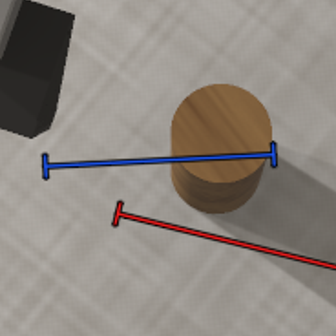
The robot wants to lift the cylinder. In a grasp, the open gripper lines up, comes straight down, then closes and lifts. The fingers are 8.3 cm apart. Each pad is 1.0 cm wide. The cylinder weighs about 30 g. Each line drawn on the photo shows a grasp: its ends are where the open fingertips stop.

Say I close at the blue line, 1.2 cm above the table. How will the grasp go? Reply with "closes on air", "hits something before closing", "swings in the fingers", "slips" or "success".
success
